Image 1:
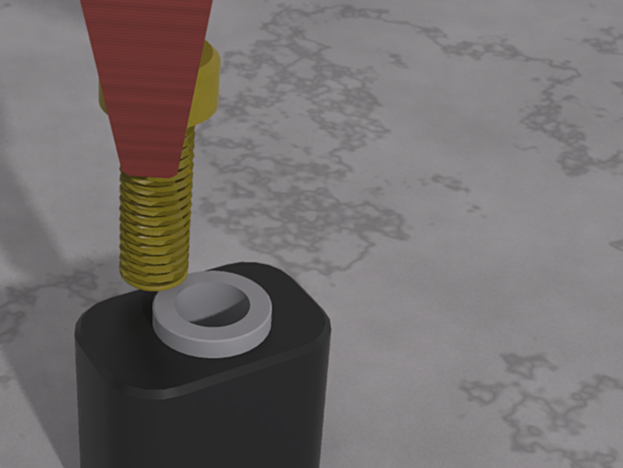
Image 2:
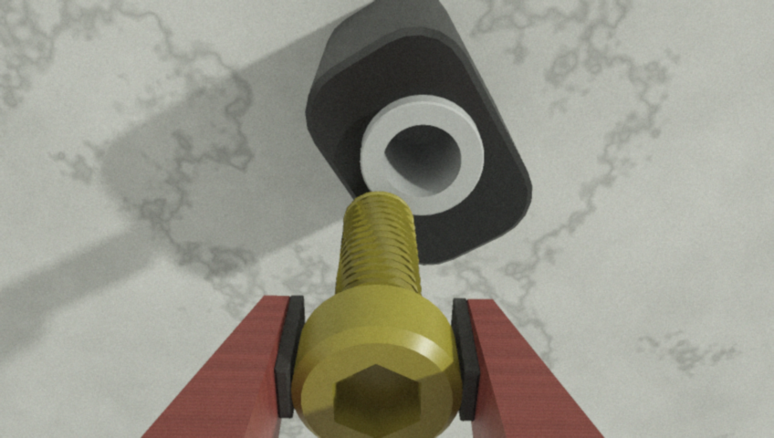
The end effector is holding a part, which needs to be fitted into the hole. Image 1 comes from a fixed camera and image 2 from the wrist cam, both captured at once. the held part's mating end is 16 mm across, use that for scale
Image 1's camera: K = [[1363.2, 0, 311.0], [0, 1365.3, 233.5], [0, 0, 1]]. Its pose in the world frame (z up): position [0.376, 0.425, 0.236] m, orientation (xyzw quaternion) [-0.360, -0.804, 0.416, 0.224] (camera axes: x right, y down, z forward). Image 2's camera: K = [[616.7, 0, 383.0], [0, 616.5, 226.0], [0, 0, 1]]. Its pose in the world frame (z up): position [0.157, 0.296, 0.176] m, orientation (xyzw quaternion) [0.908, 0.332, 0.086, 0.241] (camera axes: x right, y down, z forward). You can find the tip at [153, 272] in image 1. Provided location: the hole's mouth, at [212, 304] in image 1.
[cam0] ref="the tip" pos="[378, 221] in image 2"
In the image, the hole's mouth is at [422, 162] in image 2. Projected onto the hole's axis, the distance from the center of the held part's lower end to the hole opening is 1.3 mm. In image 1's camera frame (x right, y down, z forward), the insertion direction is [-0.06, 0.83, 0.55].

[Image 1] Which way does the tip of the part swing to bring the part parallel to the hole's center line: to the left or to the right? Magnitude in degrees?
right, 1°

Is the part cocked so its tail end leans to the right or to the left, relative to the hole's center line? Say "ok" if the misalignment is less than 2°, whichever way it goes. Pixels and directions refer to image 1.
ok

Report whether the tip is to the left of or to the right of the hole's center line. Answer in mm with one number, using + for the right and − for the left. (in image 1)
-13.1

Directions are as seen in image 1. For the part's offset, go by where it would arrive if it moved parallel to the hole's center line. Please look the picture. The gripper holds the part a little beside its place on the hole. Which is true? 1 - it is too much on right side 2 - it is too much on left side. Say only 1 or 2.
2

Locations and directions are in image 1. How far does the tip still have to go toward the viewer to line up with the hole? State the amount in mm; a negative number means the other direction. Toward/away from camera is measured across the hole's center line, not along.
10.2

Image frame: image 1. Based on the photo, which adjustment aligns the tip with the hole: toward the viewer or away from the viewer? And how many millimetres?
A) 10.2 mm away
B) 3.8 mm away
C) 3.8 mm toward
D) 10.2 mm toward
D

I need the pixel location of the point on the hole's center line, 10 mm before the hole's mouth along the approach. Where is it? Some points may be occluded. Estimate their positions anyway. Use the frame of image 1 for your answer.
[213, 267]

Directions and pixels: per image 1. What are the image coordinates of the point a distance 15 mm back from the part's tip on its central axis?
[155, 216]

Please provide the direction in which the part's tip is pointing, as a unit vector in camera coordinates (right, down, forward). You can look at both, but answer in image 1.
[-0.09, 0.83, 0.56]

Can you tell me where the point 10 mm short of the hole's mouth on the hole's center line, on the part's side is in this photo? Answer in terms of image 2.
[424, 182]

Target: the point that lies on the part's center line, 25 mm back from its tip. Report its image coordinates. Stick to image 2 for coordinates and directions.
[378, 283]

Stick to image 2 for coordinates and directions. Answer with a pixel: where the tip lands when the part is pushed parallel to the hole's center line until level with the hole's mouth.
[378, 218]

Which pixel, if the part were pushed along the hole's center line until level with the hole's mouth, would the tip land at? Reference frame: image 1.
[153, 276]

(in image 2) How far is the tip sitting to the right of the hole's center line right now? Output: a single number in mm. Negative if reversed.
-9.9

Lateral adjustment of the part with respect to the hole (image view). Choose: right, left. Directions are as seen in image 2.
Right

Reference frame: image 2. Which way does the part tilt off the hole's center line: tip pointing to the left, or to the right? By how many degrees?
0°
